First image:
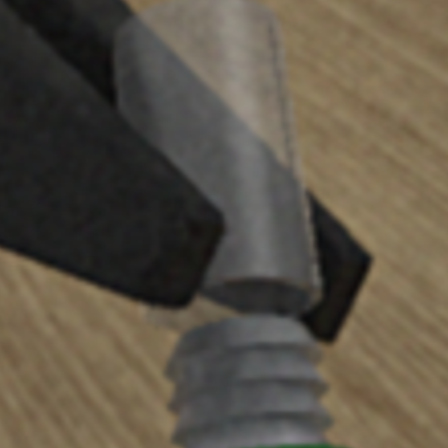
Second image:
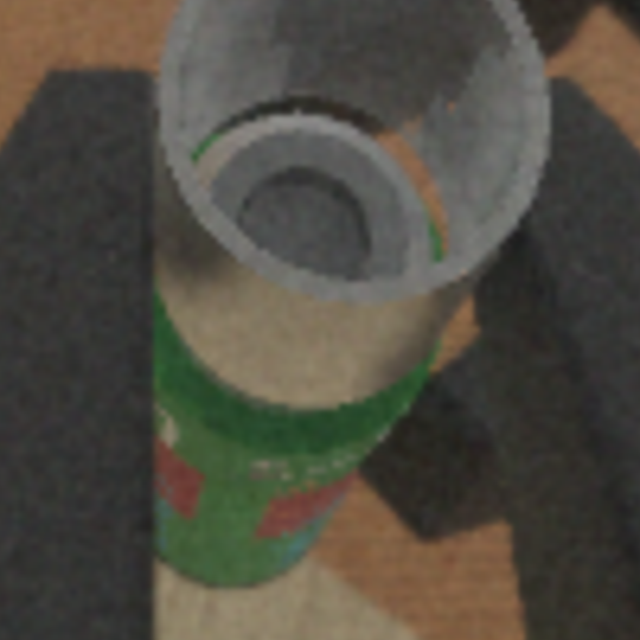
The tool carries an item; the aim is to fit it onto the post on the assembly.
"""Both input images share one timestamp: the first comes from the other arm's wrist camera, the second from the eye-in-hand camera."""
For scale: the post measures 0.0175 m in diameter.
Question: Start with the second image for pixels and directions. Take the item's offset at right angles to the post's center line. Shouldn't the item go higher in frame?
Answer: Yes
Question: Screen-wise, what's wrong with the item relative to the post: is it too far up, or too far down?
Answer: It's too far down on the screen.
